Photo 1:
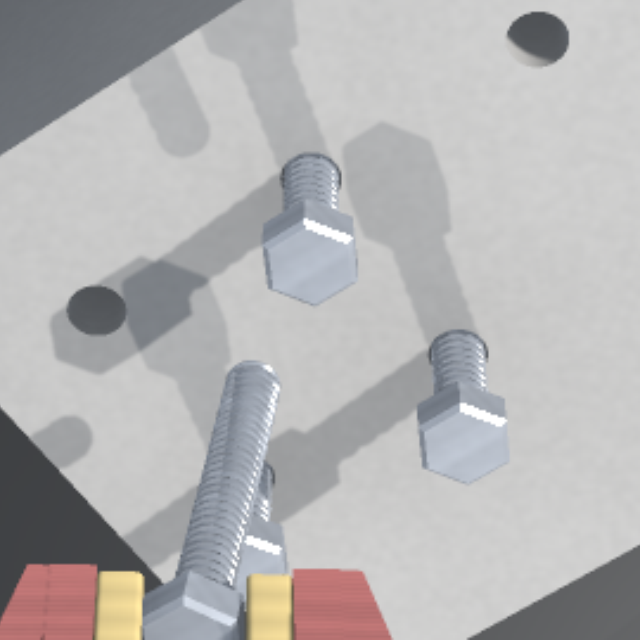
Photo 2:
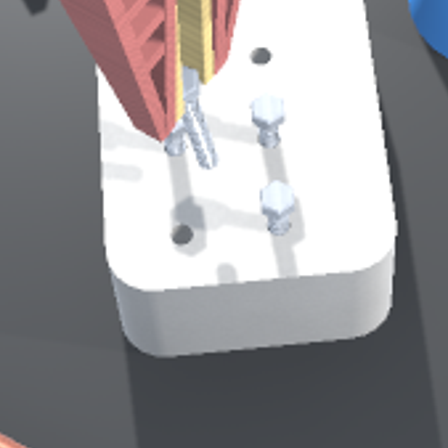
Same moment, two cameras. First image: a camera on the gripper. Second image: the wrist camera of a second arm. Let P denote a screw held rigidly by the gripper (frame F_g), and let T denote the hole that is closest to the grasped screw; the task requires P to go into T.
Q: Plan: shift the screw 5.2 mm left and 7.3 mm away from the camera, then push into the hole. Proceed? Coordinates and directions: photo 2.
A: No. That move goes the wrong way. Swing the screw's tail end 7° right and 2° away from the camera, pivoting on its leading end. Move the screw 5.2 mm left and 7.3 mm toward the camera. Then push it straight in.
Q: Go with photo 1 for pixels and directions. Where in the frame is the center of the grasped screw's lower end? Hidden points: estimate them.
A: (253, 382)
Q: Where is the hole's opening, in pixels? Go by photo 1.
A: (96, 310)
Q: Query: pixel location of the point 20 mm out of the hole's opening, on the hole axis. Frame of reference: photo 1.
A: (68, 535)
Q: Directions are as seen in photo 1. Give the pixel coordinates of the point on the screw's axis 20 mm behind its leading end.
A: (199, 604)
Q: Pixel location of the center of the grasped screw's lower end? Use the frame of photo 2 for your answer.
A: (208, 160)
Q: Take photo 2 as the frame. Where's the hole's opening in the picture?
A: (181, 234)
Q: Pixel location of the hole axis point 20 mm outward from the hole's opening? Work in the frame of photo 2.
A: (171, 164)
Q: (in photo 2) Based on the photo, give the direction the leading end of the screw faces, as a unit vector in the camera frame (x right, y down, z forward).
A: [0.10, 0.49, 0.87]
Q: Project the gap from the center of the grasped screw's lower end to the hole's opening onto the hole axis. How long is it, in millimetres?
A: 7.4 mm
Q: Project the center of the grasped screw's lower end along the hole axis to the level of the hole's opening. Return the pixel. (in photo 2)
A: (211, 186)
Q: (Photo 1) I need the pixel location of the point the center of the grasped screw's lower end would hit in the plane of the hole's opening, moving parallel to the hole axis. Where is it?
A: (257, 305)
